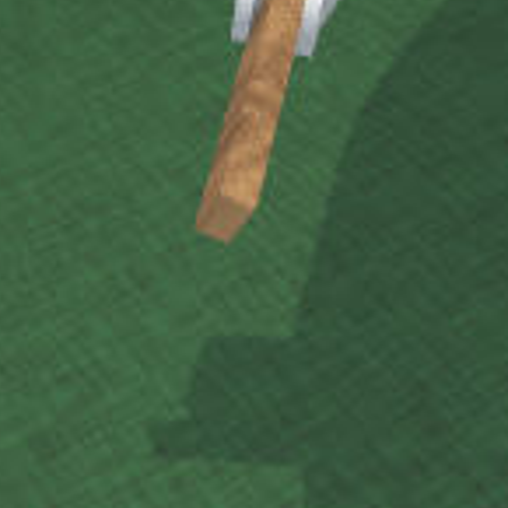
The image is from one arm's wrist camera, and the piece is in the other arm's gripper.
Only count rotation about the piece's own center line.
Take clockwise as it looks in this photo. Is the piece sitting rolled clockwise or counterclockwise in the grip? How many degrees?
18 degrees clockwise
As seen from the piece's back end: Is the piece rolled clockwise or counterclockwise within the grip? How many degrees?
18 degrees counterclockwise
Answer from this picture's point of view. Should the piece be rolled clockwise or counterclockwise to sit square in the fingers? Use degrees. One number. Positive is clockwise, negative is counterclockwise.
-18
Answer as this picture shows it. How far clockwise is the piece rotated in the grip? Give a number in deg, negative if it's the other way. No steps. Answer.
+18
